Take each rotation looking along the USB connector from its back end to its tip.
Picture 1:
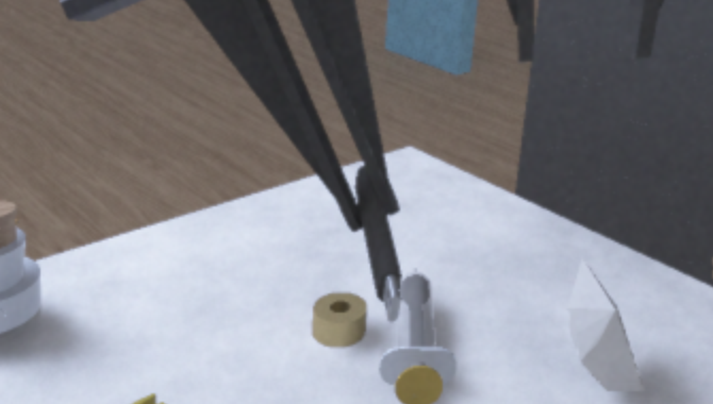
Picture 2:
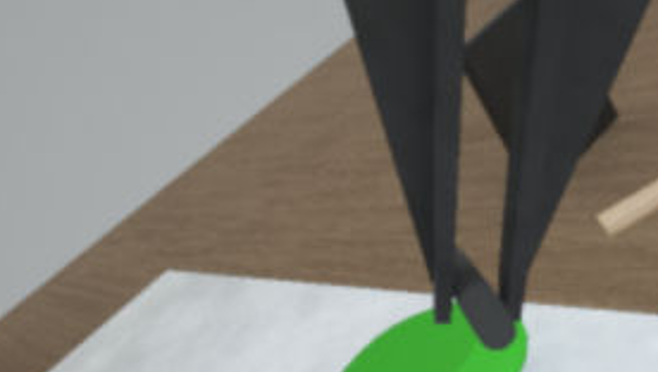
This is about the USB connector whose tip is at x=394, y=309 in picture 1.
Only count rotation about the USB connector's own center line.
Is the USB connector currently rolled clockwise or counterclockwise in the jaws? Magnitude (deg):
Counterclockwise, 30°

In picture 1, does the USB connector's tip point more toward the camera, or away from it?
Toward

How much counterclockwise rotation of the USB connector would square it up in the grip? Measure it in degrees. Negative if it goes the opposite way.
-30
